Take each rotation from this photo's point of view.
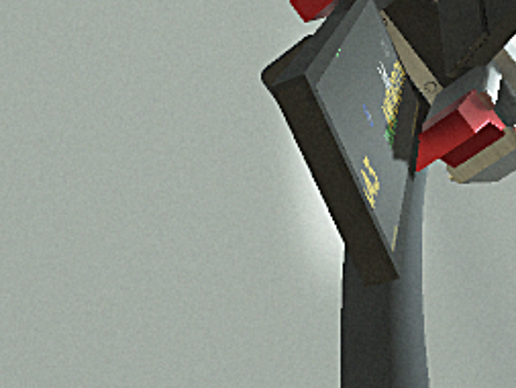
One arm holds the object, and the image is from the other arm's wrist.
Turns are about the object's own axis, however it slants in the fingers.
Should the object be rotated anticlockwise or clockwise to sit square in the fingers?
Anticlockwise
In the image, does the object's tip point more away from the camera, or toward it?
Toward
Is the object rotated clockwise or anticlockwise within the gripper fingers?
Clockwise
